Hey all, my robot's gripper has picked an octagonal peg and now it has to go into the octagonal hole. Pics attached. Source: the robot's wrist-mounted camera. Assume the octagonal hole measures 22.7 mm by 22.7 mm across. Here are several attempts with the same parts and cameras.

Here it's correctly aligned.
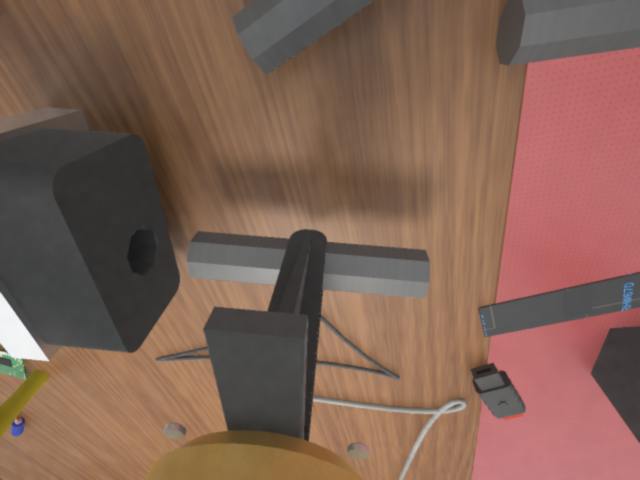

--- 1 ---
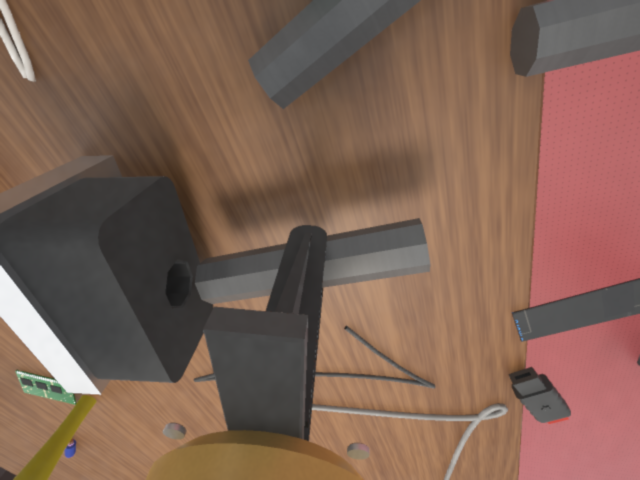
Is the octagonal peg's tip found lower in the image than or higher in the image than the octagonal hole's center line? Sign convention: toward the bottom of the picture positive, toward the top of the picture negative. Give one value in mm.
-2

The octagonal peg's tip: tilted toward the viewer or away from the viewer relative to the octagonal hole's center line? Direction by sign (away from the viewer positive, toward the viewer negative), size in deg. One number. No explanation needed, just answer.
9

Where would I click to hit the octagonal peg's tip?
(209, 281)

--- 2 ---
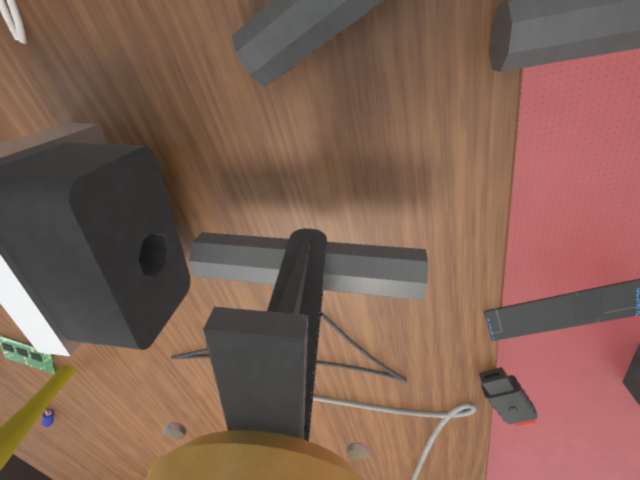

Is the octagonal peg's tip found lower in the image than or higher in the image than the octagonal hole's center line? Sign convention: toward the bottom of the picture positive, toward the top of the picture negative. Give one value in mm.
-2

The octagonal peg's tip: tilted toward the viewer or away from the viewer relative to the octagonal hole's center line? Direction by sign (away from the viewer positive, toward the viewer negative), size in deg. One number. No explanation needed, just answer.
4

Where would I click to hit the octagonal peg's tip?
(202, 255)

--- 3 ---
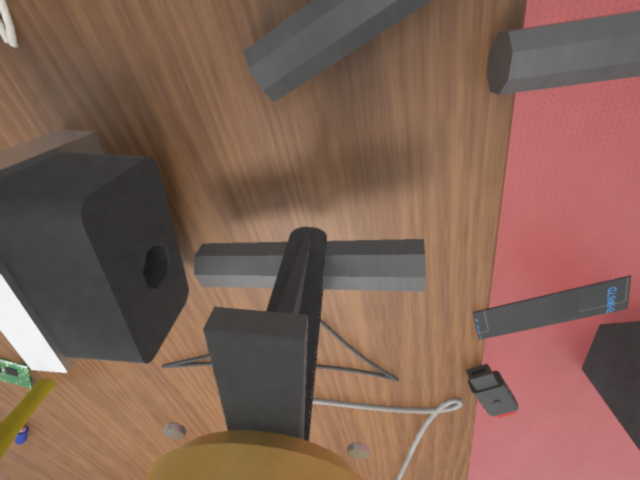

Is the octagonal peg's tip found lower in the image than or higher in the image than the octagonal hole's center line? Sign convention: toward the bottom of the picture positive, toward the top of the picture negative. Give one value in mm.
-3

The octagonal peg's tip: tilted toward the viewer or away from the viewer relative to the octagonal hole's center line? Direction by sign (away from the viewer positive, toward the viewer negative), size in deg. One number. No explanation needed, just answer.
15

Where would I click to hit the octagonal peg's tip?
(207, 264)

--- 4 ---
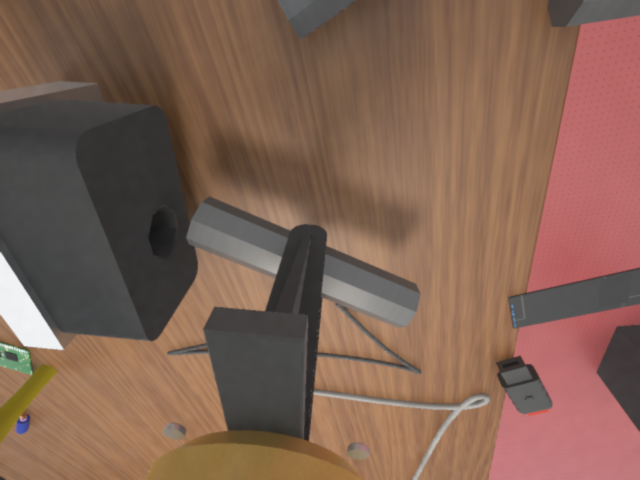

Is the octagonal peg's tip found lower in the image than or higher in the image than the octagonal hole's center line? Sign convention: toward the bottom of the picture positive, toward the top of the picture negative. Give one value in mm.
-7

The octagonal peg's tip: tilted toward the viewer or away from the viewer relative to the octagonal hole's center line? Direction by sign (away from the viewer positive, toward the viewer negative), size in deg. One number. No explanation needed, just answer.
-9

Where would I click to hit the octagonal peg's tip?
(199, 220)

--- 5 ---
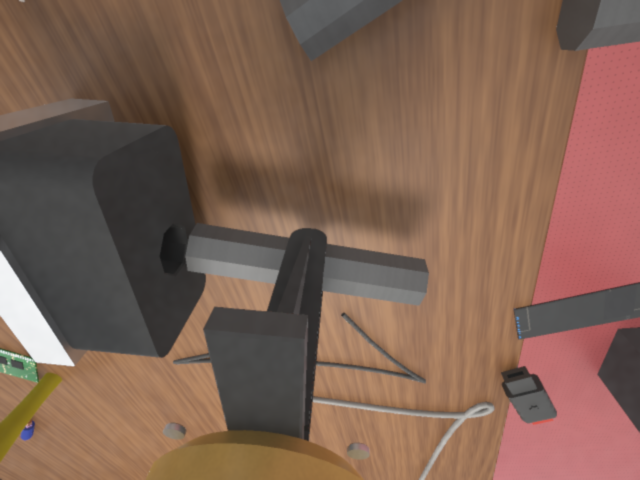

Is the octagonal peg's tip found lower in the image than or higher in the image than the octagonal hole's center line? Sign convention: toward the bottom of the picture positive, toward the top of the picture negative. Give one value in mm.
-2

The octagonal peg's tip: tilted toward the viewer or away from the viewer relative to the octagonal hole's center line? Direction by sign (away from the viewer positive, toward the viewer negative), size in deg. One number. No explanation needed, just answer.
-6

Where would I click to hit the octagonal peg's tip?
(195, 247)

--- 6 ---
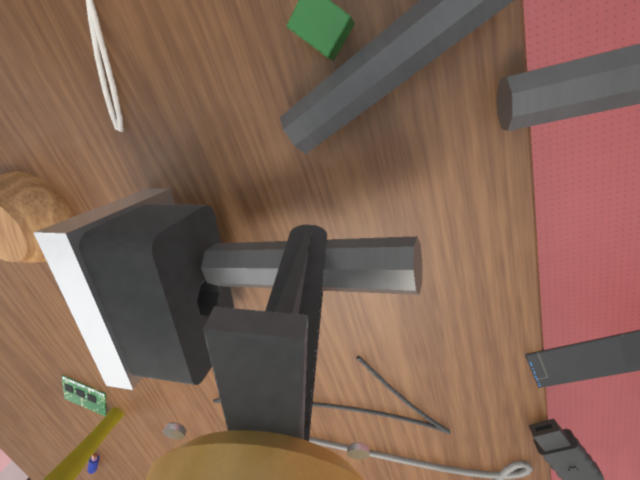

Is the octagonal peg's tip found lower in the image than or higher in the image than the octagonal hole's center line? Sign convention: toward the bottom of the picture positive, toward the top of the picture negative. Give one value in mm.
-19

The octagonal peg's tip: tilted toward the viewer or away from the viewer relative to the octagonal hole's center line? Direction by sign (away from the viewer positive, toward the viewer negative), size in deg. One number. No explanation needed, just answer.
14

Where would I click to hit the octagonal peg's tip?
(217, 264)

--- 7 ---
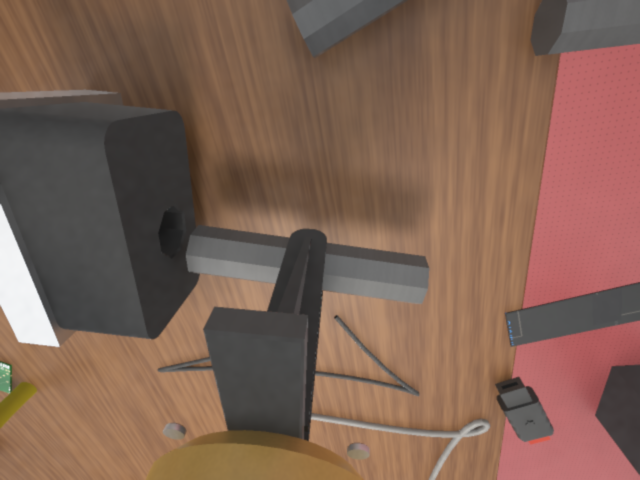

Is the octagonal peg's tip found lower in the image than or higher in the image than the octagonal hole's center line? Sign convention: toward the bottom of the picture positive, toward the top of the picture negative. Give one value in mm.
7

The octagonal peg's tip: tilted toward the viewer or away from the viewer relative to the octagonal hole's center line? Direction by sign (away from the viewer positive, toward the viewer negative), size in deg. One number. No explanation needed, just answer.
-1

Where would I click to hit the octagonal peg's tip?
(197, 249)
